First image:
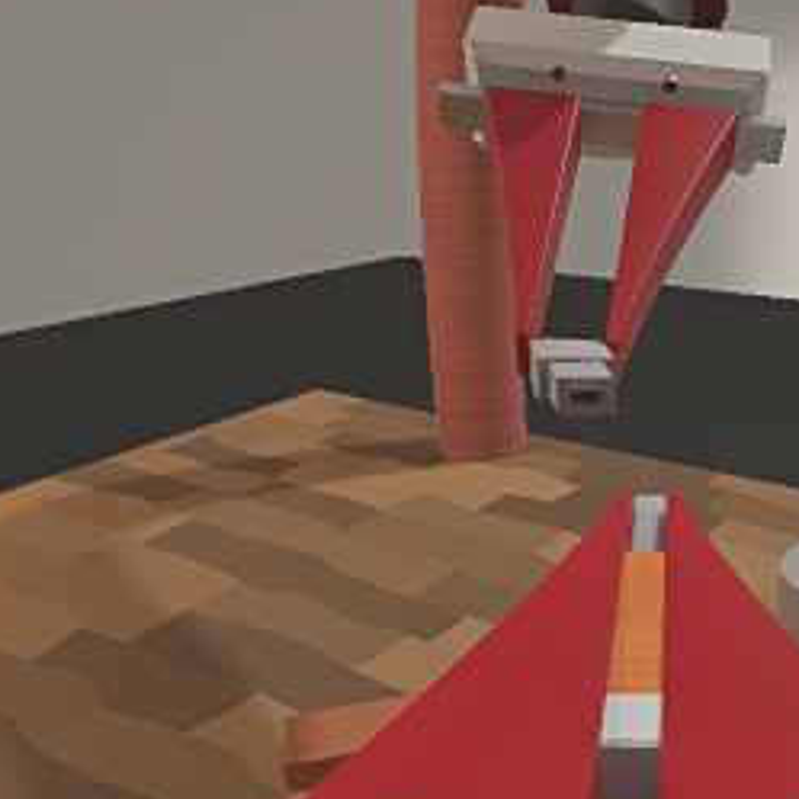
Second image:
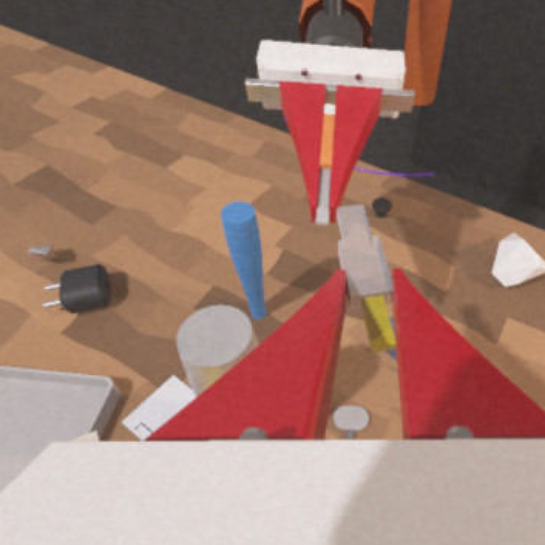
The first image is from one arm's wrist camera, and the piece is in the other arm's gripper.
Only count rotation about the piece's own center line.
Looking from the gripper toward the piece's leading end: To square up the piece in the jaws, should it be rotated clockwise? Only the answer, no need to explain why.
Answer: No

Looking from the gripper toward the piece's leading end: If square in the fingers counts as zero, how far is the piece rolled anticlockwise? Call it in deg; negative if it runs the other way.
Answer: -5

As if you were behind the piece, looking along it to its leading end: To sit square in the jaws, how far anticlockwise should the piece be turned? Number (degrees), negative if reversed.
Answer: 5
